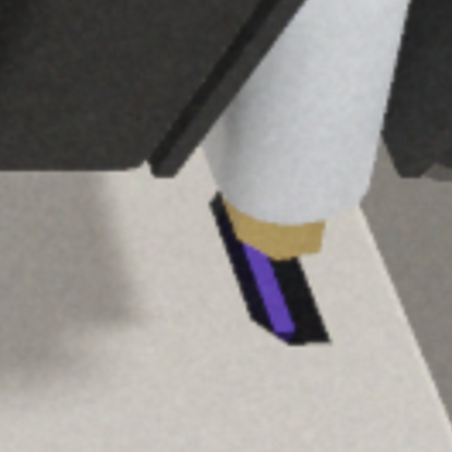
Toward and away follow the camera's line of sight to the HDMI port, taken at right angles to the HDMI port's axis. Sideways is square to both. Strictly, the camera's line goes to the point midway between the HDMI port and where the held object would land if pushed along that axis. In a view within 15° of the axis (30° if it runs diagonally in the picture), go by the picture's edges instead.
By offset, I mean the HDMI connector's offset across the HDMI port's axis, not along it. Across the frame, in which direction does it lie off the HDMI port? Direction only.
left

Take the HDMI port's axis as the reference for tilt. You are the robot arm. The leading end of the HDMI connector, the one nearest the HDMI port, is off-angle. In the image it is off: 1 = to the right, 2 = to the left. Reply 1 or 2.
1
